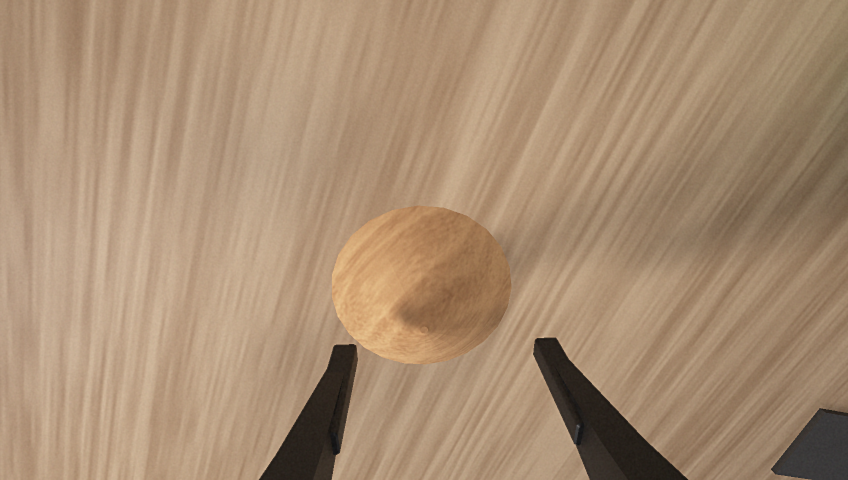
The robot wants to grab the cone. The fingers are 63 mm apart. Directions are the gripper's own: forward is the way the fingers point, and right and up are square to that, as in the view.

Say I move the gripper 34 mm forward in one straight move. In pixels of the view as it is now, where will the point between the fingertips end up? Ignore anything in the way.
(439, 300)

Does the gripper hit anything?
Yes.

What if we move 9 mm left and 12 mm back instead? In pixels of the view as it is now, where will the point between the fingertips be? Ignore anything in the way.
(422, 374)

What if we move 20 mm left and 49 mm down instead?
(396, 450)
